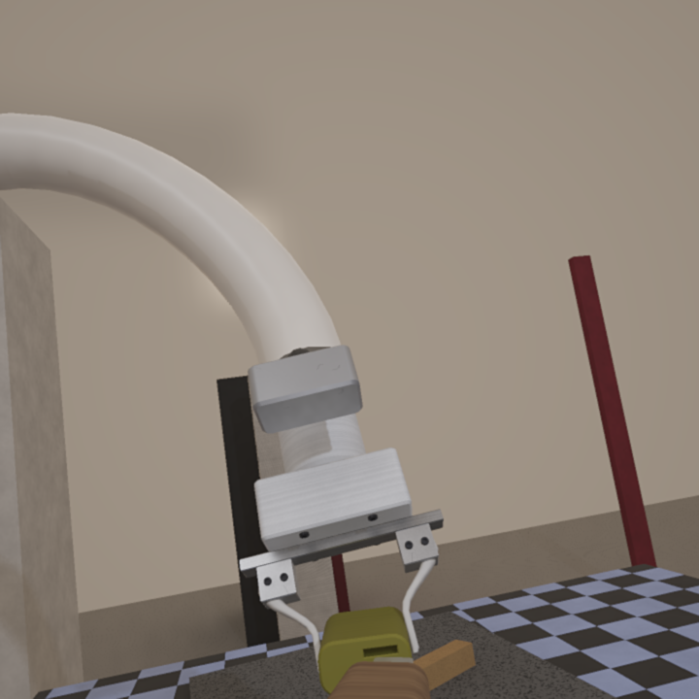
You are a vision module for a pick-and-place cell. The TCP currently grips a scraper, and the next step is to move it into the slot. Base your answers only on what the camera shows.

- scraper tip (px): (394, 659)
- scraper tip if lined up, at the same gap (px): (382, 686)
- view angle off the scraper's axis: 7.0°
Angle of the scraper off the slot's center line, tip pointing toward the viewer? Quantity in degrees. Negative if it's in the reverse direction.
-12.7
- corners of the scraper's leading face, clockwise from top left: (379, 657), (410, 657), (410, 661), (379, 660)
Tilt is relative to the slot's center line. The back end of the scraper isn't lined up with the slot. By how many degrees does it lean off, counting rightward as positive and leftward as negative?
-3.1°
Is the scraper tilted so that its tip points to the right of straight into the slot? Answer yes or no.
yes
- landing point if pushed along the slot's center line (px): (391, 627)
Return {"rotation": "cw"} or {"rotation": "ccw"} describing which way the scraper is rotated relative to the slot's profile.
{"rotation": "cw"}
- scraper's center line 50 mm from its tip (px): (388, 682)
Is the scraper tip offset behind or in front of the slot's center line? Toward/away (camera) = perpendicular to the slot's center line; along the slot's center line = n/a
in front
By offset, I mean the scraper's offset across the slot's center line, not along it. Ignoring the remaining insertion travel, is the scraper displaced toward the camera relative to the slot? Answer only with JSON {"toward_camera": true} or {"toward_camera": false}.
{"toward_camera": true}
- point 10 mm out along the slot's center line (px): (380, 660)
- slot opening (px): (380, 651)
